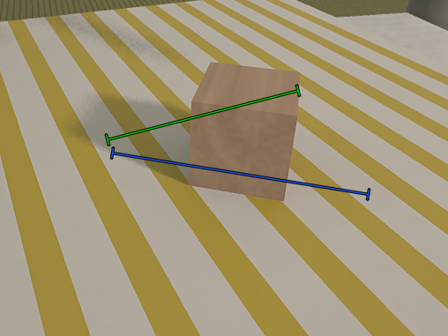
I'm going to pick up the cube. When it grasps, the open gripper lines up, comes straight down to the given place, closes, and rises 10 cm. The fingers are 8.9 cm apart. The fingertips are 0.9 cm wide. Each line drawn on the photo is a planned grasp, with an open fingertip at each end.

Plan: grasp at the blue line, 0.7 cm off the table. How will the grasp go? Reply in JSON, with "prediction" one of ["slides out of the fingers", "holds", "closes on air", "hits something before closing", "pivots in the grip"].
{"prediction": "holds"}
